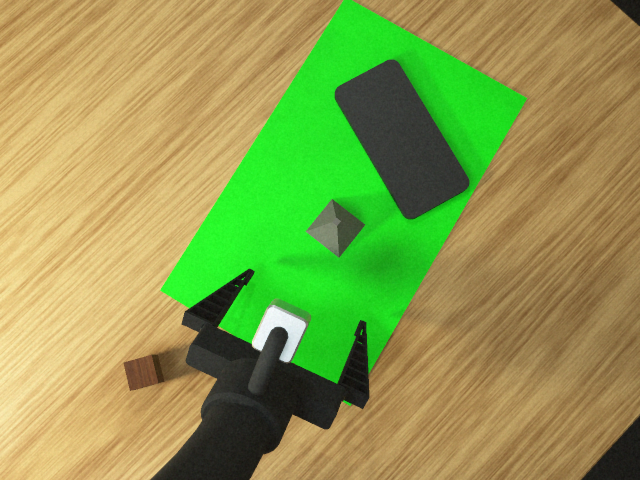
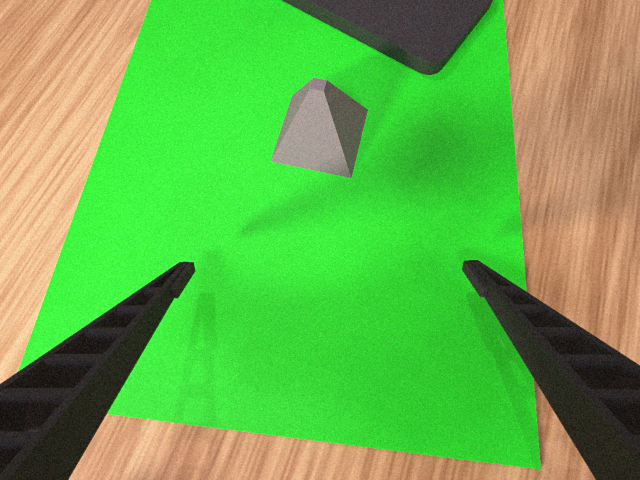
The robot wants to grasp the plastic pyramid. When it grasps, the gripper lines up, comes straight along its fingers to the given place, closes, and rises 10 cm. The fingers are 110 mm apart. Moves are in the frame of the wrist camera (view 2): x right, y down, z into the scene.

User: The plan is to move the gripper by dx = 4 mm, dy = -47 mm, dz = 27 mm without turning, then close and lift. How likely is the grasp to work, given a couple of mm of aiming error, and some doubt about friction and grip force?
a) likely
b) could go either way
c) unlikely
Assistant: c

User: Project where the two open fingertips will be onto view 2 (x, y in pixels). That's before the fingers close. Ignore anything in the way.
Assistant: (222, 167) and (446, 164)

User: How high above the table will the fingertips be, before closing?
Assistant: 4 mm

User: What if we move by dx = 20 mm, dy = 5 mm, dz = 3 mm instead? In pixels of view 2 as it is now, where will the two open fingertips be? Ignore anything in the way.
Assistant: (244, 277) and (507, 275)

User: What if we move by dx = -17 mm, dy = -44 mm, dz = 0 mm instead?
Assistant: (152, 160) and (419, 157)
